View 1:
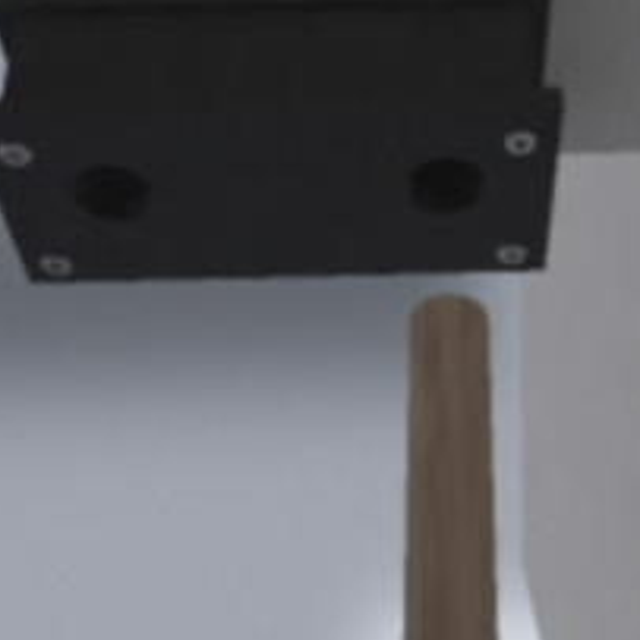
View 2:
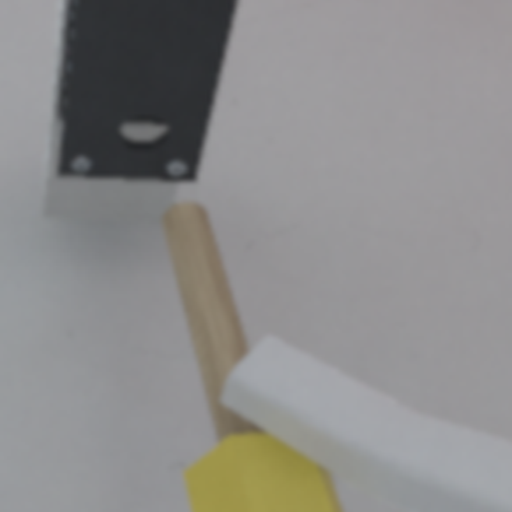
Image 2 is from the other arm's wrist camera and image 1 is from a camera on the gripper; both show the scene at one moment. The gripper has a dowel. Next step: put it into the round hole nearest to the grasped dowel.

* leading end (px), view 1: [449, 321]
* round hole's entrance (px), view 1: [445, 186]
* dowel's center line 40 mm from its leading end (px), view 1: [450, 598]
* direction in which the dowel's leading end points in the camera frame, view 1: [0.01, -0.79, 0.61]
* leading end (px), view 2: [184, 218]
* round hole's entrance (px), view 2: [144, 133]
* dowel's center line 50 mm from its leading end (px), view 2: [236, 401]
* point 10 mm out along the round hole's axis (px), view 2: [146, 161]
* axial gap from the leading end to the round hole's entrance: 29.0 mm
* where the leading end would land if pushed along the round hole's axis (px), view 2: [174, 132]
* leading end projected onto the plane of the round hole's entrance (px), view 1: [441, 150]
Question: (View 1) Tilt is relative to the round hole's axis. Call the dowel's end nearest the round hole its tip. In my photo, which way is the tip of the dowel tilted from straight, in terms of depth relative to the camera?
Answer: Away from the camera
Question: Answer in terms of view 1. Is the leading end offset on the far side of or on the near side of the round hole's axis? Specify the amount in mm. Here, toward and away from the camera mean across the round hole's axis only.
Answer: near side, 7.0 mm
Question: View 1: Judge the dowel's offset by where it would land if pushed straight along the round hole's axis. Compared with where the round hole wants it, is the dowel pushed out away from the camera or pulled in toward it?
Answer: Pulled in
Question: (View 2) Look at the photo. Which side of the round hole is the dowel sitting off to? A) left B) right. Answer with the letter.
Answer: B
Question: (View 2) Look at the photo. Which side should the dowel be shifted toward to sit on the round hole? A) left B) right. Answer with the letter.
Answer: A
